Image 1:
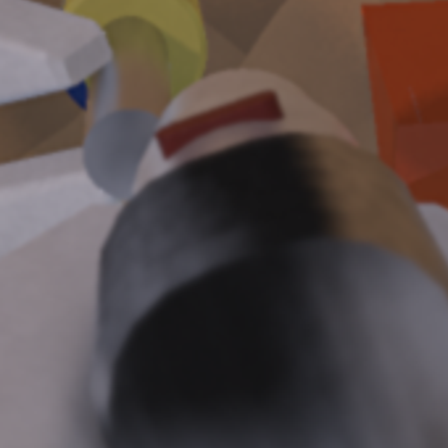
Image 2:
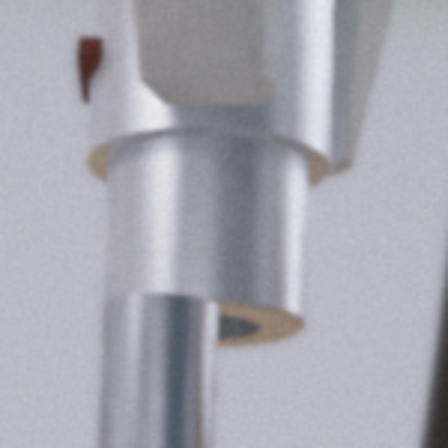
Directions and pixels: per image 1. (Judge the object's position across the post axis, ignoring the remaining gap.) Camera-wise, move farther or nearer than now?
Nearer

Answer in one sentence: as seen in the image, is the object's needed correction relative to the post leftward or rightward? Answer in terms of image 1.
Its needed correction is leftward.

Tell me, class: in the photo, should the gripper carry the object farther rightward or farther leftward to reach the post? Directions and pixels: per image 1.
It should carry it farther leftward.
